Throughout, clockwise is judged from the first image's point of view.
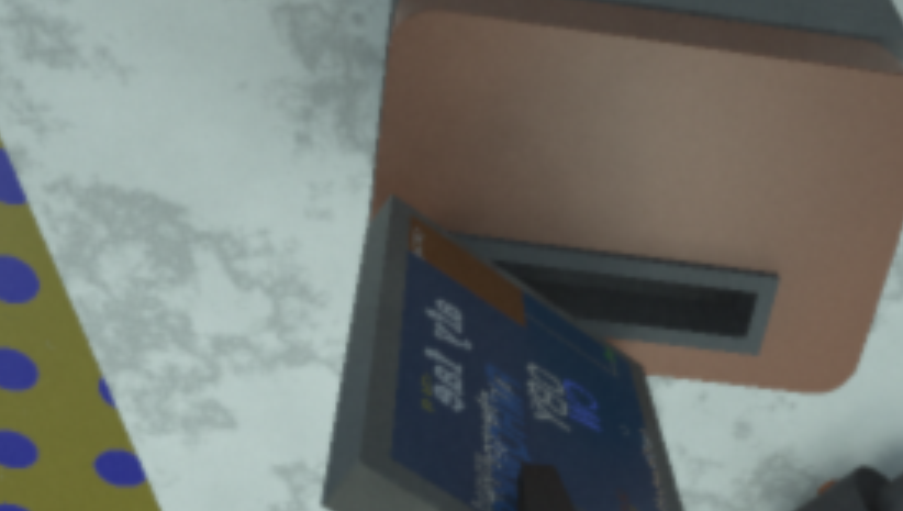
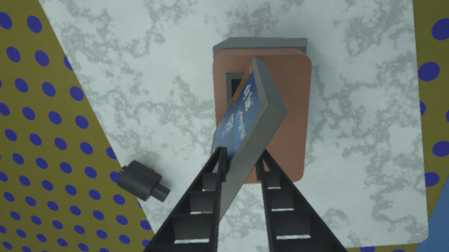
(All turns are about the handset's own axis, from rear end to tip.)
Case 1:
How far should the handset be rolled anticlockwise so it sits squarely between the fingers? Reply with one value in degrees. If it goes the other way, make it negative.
+29
